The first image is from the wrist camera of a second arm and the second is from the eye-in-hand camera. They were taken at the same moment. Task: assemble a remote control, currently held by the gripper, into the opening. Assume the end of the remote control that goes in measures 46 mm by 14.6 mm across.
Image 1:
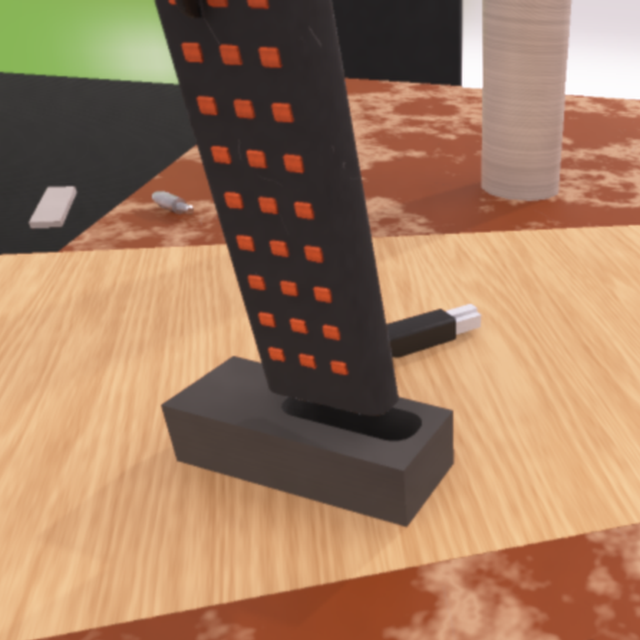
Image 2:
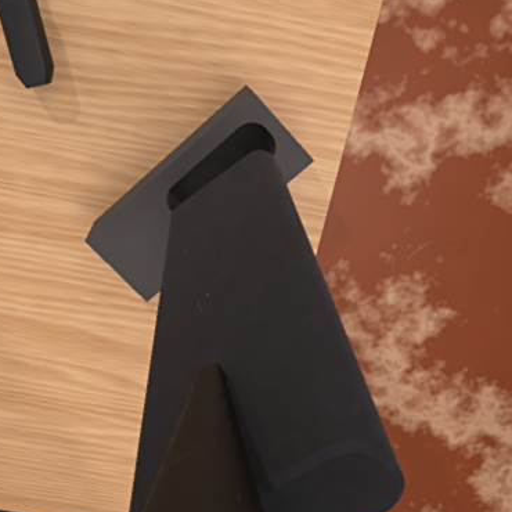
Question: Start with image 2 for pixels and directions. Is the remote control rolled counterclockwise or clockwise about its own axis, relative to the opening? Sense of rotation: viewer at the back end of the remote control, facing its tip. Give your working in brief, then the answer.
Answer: Across its tip, its midline runs from [178, 226] to [271, 159]
Matched to the opening, that would run from [181, 229] to [269, 156]
So it's rolled about 4° clockwise
Answer: Clockwise

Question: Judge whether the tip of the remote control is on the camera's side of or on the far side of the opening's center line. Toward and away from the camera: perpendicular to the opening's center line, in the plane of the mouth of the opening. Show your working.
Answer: Image 2: tip at [224, 194], opening at [220, 173]
Image 1: tip at [333, 394], opening at [351, 413]
Let g be the gap along the axis, d the offset away from image 2's camera, and s the offset to the right in image 2
s ≈ -0.3 mm
In image 2 it looks 7.7 mm out along the axis: 0.26 g + 0.97 d = 7.7
In image 1 it looks 6.8 mm out along the axis: 0.83 g - 0.25 d - 0.5 s = 6.8
Solving: g = 9.6 mm, d = 5.4 mm
Answer: Far side

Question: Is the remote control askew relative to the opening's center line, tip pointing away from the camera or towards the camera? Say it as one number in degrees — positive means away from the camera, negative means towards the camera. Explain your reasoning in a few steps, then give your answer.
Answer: If it were straight, the remote control would be seen about 17° from end-on
It's seen about 22° from end-on
Its back end leans 22 - 17 = 5° away from the camera, so its tip points towards the camera
Answer: -5

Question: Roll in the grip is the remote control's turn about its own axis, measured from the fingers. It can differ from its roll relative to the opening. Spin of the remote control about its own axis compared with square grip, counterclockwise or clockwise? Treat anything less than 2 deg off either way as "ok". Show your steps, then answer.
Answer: Across its tip, its midline runs from [178, 226] to [271, 159]
Square in the fingers, that would run from [170, 214] to [279, 172]
So it's rolled about 15° counterclockwise
Answer: Counterclockwise

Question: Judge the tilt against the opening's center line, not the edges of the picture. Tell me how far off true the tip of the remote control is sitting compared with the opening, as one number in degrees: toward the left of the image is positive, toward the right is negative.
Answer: -3°

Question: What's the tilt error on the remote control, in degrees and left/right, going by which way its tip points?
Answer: 3° right
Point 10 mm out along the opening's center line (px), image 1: [349, 388]
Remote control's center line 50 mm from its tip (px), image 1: [299, 249]
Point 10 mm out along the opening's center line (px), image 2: [222, 180]
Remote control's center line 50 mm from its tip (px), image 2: [230, 257]
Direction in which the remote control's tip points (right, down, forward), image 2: [0.04, -0.33, 0.94]
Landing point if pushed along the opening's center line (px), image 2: [222, 186]
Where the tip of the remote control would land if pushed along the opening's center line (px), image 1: [336, 418]
